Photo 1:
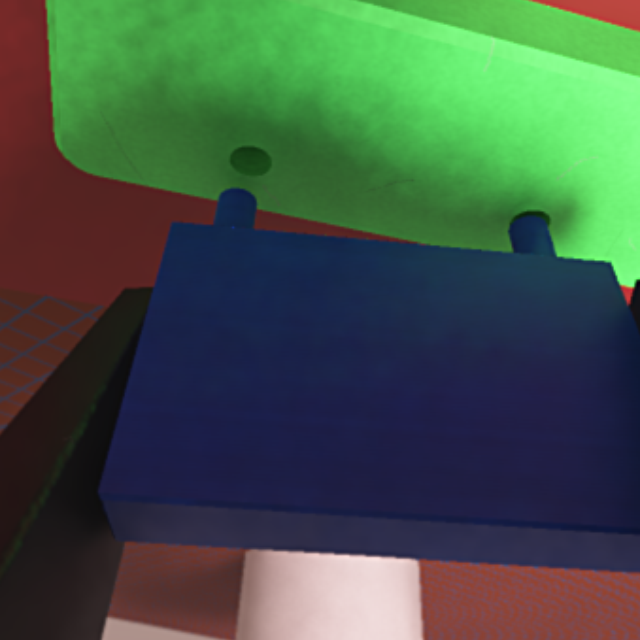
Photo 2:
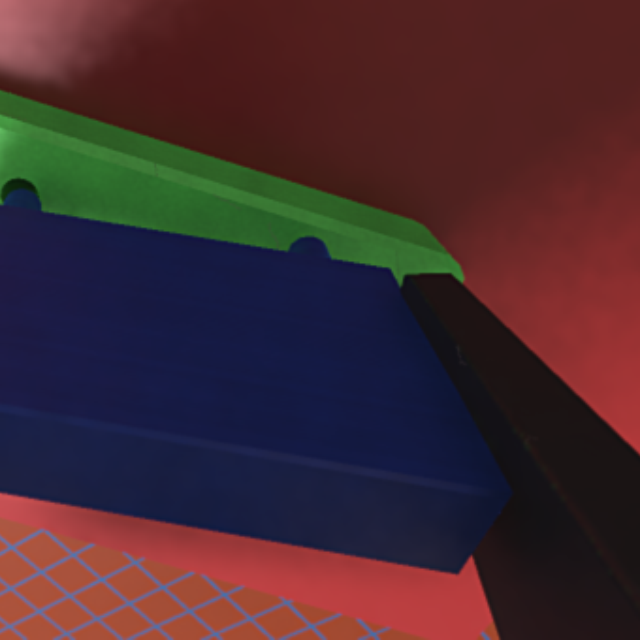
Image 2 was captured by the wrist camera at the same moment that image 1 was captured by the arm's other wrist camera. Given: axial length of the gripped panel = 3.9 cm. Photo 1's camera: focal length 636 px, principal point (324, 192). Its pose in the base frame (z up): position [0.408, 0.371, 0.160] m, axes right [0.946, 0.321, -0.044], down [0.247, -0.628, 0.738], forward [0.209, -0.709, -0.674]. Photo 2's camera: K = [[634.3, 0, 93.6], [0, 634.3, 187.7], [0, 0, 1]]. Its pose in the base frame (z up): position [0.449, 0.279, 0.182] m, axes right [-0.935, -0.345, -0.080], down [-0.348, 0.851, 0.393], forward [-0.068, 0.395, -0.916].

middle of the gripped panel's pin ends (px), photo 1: (384, 212)
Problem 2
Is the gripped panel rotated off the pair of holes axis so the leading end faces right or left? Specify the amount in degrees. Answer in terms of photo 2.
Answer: 2 deg right
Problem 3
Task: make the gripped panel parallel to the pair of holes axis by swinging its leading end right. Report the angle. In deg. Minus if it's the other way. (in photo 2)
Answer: -2
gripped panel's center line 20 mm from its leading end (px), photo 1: (392, 345)
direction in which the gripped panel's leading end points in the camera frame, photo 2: [0.10, -0.46, 0.88]
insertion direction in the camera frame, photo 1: [0.04, -0.74, 0.67]
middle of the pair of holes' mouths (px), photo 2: (153, 237)
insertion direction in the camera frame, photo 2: [0.08, -0.39, 0.92]
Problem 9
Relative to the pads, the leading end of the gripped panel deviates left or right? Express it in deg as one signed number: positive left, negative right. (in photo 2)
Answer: -2
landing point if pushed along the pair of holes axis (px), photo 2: (164, 222)
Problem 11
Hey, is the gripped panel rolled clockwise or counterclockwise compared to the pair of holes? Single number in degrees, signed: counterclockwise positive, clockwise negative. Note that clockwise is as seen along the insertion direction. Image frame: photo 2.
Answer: +9
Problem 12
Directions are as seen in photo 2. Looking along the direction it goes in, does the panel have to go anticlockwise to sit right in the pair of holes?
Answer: No
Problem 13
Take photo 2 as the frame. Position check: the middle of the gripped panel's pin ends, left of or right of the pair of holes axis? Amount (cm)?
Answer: 0.16 cm right
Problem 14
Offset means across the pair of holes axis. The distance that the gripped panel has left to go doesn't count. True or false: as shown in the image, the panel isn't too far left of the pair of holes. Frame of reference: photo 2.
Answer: True
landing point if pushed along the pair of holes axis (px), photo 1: (384, 205)
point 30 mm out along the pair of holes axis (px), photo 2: (154, 386)
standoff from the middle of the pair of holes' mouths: 0.13 cm
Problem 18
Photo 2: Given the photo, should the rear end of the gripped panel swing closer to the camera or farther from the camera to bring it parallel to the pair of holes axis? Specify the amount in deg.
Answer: 4 deg closer
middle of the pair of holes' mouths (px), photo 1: (395, 193)
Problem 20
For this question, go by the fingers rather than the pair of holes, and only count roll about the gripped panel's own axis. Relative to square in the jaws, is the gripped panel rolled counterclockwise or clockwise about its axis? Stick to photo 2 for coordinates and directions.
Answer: clockwise
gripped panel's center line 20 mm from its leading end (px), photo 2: (163, 323)
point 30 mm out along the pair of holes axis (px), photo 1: (405, 422)
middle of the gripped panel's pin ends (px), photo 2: (164, 226)
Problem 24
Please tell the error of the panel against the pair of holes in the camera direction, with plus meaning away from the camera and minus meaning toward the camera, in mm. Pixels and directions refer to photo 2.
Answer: -2.2 mm
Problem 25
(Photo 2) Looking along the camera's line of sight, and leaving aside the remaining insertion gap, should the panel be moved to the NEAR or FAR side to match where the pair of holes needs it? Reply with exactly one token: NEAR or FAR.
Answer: FAR
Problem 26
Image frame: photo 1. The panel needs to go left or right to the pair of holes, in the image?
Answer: Right
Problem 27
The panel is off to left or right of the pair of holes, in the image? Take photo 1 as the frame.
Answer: Left
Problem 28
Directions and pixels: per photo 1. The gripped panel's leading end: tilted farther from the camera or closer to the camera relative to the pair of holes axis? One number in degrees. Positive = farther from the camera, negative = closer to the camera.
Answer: +4
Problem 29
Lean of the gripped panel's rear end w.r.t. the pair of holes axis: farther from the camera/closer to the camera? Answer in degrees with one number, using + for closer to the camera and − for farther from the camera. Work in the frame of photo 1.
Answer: +4
